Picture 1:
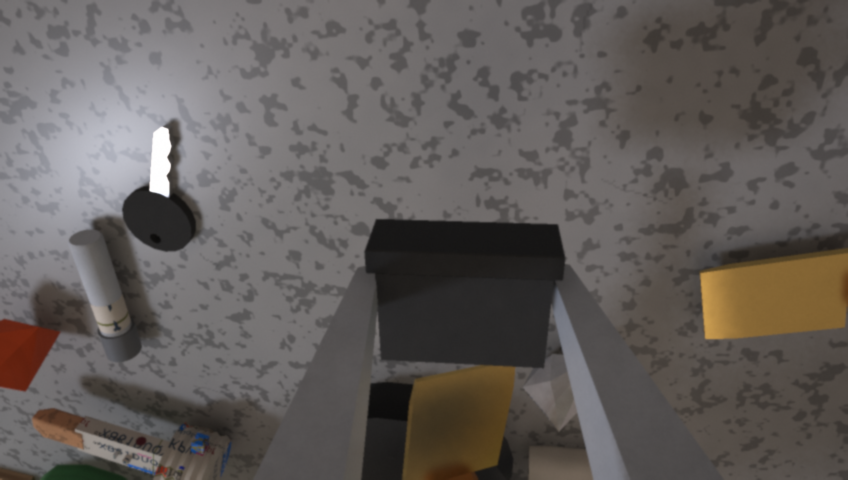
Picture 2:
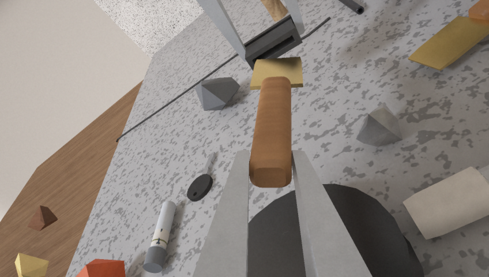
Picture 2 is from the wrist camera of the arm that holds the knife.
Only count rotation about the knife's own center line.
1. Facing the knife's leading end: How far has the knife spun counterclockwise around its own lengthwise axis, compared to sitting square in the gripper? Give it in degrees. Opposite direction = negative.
-6

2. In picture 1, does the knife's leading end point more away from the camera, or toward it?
toward

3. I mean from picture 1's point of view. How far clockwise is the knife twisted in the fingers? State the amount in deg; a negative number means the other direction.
+6

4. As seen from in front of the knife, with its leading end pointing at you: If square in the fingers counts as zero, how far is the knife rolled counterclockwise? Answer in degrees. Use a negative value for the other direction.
-6

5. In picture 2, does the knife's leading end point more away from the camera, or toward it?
away

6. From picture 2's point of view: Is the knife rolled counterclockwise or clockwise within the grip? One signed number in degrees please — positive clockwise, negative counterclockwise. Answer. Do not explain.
-6
